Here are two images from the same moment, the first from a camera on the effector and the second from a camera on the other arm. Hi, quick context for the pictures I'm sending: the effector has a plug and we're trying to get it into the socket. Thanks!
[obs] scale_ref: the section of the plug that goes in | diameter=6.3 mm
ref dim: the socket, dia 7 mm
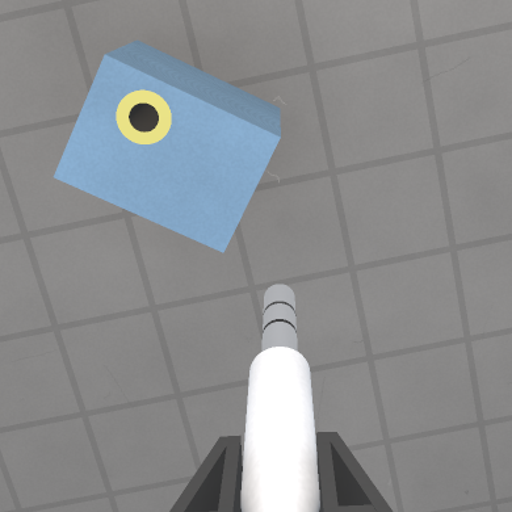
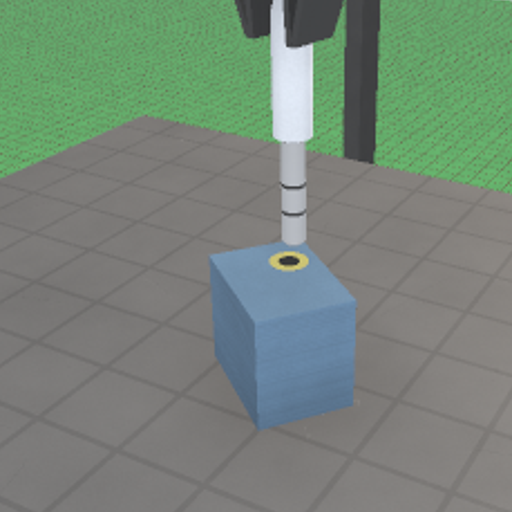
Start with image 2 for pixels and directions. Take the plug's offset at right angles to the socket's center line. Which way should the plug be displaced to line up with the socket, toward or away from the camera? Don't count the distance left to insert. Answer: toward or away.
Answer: away

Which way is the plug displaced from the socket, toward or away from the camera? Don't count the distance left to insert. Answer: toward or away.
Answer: toward

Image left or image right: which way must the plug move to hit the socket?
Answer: Image left

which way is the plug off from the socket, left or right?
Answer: right
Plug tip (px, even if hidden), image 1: (279, 296)
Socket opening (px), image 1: (143, 117)
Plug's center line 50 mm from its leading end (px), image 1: (280, 450)
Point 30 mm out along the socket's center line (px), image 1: (115, 146)
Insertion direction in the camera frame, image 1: [-0.02, -0.26, 0.97]
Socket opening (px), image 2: (289, 261)
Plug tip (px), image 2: (294, 242)
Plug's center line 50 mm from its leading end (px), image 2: (292, 55)
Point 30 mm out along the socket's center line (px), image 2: (288, 175)
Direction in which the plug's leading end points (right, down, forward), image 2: [-0.02, 0.88, 0.48]
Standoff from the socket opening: 29.8 mm
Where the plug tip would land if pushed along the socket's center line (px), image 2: (294, 336)
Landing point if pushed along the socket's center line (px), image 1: (279, 244)
